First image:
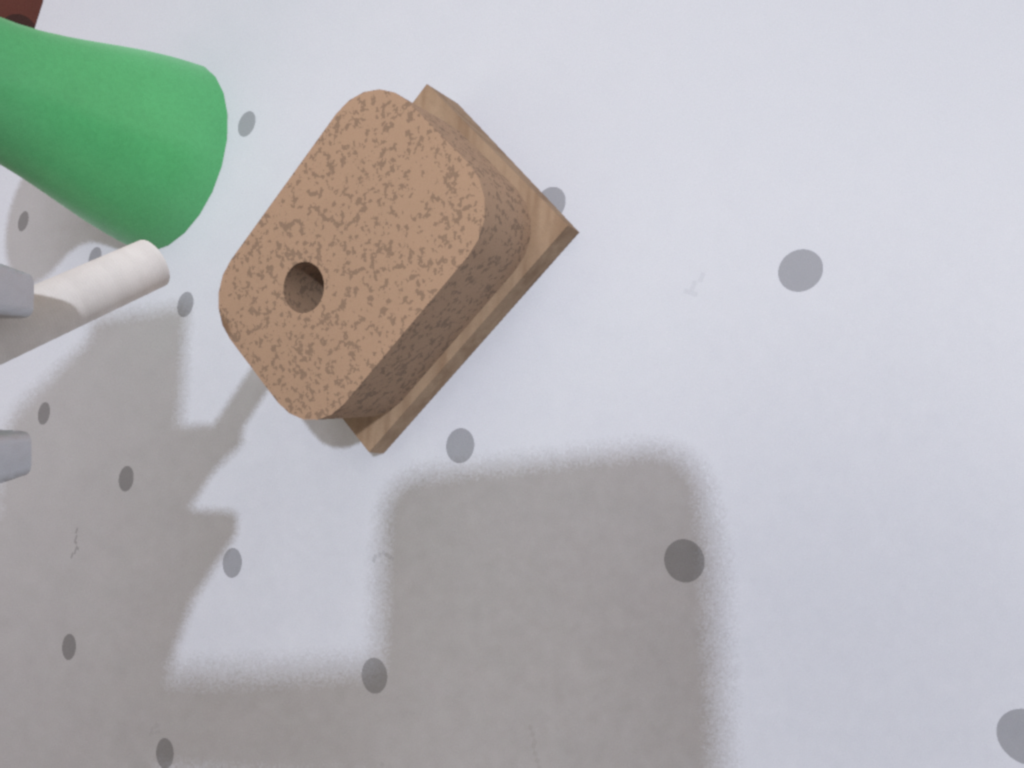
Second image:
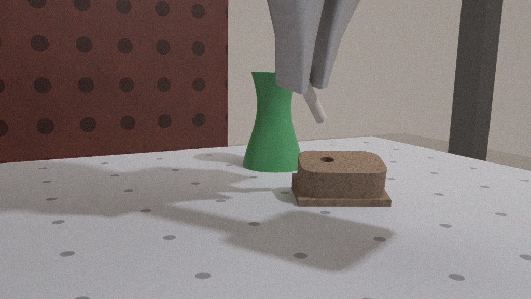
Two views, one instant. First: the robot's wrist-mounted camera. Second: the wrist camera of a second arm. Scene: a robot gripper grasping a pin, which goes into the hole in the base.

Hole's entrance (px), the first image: (303, 287)
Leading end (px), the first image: (152, 263)
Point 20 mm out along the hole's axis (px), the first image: (182, 267)
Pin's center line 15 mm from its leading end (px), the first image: (27, 319)
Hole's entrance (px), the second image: (327, 159)
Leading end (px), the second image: (321, 119)
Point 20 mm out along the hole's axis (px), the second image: (330, 120)
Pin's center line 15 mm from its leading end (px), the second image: (309, 94)
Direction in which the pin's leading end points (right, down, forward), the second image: [0.43, 0.72, 0.54]
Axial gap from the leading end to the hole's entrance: 19.0 mm
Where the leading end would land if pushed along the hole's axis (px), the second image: (318, 155)
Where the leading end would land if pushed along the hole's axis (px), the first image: (269, 282)
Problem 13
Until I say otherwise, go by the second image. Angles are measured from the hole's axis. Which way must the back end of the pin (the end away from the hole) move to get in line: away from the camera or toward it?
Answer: Away from the camera
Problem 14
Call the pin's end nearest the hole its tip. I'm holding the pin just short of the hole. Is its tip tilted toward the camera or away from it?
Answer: Away from the camera.
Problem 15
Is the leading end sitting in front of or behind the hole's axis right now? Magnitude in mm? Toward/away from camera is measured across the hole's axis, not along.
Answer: Behind, 4.1 mm
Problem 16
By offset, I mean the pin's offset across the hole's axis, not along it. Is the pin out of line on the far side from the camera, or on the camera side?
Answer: On the far side from the camera, 4.1 mm.
